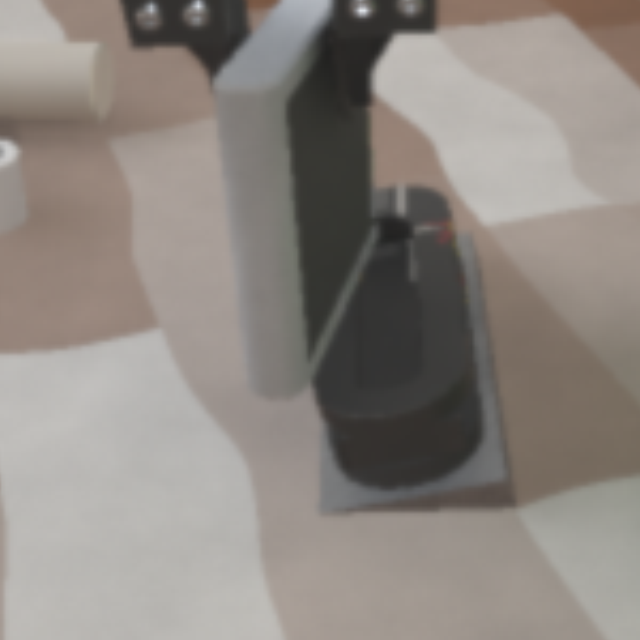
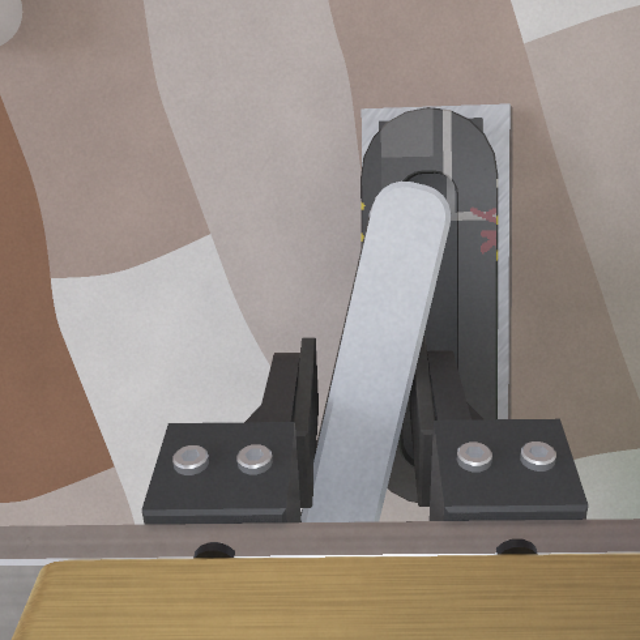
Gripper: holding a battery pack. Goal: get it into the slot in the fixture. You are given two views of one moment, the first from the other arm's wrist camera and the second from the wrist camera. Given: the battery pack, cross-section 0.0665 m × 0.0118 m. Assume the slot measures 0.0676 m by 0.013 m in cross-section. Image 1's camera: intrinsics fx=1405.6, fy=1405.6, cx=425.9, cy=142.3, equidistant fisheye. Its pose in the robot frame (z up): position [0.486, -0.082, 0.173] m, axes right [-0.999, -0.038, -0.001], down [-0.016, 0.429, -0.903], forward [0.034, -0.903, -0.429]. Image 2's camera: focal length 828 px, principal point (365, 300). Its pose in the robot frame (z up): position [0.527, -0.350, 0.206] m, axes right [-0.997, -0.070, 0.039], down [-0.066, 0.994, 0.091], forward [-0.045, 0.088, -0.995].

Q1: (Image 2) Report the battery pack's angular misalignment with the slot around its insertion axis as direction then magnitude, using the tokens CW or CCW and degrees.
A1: CW 14
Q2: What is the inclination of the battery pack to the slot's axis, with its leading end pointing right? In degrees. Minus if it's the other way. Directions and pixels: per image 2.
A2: -10
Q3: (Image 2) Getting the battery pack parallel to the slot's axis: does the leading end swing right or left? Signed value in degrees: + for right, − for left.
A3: 10
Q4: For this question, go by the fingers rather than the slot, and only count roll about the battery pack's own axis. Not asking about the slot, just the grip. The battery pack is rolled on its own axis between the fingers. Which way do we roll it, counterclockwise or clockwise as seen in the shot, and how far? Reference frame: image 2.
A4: Counterclockwise, 14°
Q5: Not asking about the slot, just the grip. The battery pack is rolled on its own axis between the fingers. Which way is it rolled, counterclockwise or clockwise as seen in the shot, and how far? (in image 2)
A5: Clockwise, 14°
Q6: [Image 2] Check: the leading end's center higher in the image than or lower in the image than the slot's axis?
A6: Lower
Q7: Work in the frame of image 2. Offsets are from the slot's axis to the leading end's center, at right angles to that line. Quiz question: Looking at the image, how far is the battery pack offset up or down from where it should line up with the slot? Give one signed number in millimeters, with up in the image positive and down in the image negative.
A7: -4 mm
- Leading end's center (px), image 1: (317, 307)
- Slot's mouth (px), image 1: (385, 293)
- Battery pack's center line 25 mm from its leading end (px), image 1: (308, 199)
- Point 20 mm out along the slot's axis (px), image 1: (364, 209)
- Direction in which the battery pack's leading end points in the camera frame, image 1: [0.04, 0.90, 0.43]
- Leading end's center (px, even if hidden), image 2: (366, 342)
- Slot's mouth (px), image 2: (428, 323)
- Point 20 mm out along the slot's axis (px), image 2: (419, 335)
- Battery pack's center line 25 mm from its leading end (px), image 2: (366, 360)
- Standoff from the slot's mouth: 2 mm
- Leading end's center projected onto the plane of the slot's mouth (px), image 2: (367, 341)
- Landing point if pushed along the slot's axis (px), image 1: (320, 316)
